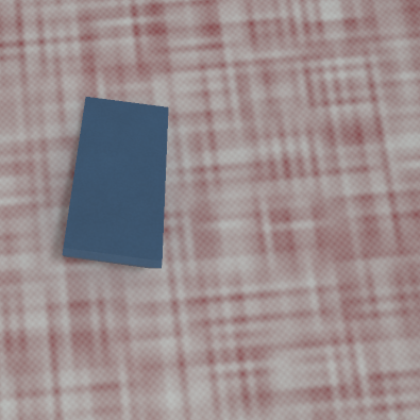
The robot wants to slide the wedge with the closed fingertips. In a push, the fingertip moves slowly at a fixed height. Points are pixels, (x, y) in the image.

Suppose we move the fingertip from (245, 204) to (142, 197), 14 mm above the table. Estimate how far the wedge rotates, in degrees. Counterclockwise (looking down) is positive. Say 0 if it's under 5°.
0
